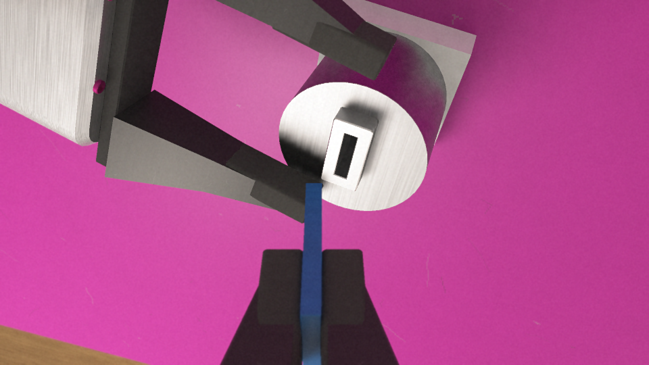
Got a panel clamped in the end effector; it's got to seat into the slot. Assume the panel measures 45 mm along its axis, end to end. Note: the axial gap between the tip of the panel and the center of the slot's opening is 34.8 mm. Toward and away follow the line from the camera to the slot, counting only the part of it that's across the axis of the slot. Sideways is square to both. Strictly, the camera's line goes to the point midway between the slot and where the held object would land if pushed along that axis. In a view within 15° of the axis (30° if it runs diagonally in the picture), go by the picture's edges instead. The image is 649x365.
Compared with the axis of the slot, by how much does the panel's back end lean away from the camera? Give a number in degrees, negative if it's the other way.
-8
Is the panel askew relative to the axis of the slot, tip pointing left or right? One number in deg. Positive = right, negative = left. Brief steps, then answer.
Tip at (314, 208)
30 mm back along its center line: (312, 289)
If it were straight, that would be at (273, 286)
The difference has a component of 36.2 px right
At about 4.08 px/mm, that's 36.2 / 4.08 = 8.9 mm
Its back end leans asin(8.9 / 30) = 17° that way, so its tip points left
Answer: -17
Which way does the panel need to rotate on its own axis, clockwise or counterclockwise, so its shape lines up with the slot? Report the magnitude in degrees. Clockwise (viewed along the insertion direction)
Clockwise, 11 degrees
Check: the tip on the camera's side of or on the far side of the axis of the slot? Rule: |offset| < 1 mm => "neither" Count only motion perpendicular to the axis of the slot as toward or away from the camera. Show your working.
Tip at (314, 208), slot at (345, 156)
Gap along the axis ≈ 34.8 mm
Pushed straight in, it lands at (349, 141)
Its miss has a component of 15.5 px towards the camera
Scale that way ≈ 2.27 px/mm
Offset = 15.5 / 2.27 = 6.8 mm
Answer: Camera's side
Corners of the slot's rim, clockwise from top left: (344, 133), (357, 137), (346, 179), (333, 174)
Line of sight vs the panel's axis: 41 degrees
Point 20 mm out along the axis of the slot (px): (326, 192)
